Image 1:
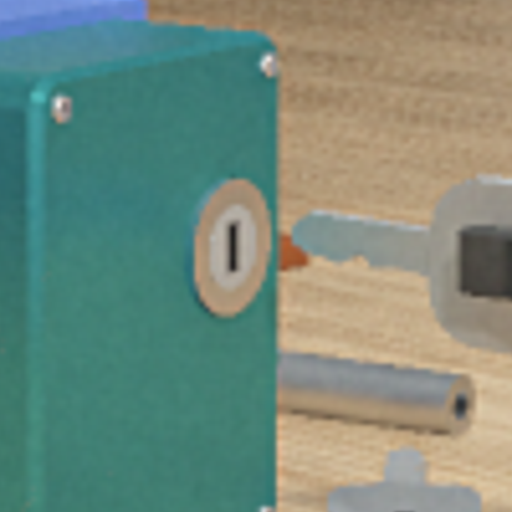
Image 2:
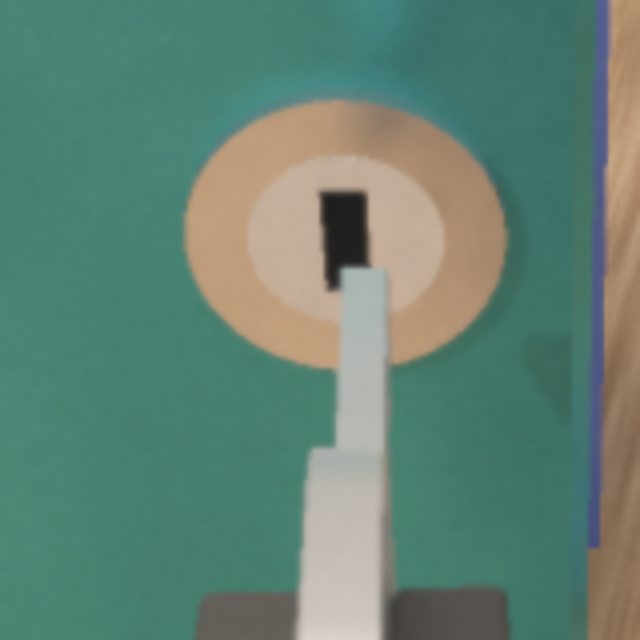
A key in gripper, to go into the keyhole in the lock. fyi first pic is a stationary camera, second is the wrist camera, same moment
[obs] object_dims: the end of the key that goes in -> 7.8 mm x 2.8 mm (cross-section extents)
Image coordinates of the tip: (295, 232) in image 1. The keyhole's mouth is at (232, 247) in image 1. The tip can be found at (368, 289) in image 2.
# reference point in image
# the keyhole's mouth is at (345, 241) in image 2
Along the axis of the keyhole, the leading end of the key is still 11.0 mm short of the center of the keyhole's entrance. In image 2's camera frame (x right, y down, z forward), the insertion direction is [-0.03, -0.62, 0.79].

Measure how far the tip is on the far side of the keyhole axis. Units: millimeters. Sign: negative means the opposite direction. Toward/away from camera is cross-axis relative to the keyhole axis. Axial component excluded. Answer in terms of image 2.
-3.5
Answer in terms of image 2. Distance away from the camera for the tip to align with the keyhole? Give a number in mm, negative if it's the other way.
3.5
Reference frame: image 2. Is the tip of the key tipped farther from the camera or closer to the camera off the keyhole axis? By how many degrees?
2° closer
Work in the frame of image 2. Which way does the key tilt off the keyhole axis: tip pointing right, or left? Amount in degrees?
1° left
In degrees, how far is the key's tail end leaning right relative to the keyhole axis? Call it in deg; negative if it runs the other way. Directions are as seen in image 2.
1
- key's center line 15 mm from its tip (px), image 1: (374, 244)
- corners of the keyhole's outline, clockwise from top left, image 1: (227, 223), (238, 220), (238, 270), (227, 274)
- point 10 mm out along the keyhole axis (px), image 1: (283, 253)
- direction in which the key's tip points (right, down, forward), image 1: [-0.88, -0.10, 0.46]
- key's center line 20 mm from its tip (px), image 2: (363, 490)
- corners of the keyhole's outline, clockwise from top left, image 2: (318, 190), (366, 189), (372, 290), (325, 291)
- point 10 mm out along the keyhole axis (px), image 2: (340, 323)
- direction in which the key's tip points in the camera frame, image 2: [-0.03, -0.64, 0.76]
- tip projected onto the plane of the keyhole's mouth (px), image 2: (372, 199)
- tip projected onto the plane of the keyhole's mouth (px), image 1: (240, 225)
